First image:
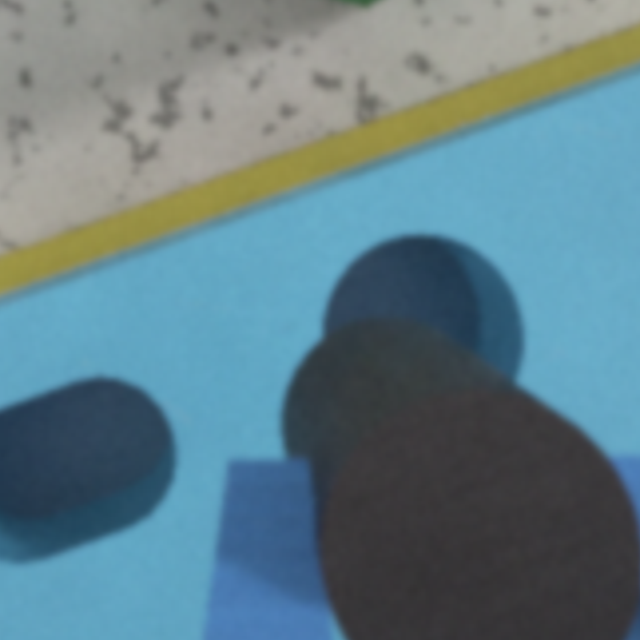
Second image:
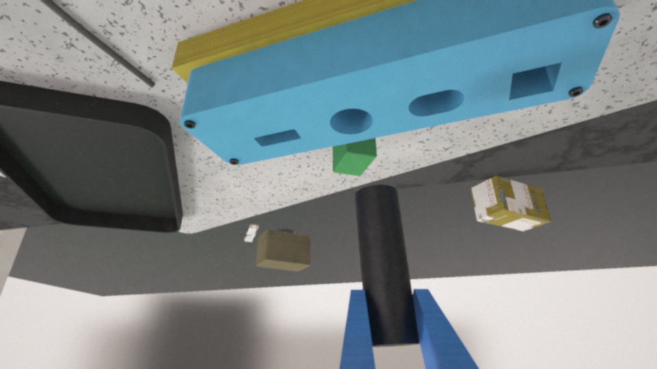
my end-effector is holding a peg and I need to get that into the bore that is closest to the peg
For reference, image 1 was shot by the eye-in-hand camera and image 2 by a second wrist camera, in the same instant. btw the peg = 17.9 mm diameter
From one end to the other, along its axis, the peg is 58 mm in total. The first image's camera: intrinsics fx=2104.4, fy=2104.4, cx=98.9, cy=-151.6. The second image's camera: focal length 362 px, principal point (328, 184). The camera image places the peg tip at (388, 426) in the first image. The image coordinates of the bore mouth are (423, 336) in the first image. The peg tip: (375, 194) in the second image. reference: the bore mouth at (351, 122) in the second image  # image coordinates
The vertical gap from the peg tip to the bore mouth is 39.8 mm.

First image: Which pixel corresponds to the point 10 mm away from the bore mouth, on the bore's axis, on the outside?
(438, 344)
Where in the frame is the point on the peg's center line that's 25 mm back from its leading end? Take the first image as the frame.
(420, 470)
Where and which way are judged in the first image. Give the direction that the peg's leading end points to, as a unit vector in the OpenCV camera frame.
[0.05, 0.15, 0.99]
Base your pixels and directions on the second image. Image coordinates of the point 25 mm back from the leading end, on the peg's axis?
(382, 252)
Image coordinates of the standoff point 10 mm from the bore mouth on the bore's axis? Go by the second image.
(352, 139)
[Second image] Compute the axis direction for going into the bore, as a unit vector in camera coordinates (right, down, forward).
[-0.01, -0.89, 0.45]
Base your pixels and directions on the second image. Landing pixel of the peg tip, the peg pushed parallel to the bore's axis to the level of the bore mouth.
(370, 116)
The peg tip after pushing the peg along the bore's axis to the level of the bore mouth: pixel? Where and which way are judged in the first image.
(338, 377)
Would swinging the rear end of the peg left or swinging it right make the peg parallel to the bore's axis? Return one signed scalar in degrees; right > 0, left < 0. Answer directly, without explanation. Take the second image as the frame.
-2.1
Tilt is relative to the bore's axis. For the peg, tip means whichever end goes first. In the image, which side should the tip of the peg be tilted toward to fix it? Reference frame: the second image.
Right
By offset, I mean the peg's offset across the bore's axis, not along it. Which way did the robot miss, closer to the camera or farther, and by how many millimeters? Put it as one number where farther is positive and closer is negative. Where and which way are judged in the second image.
-3.1 mm
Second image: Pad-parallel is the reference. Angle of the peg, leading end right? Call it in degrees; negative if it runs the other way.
-2.2
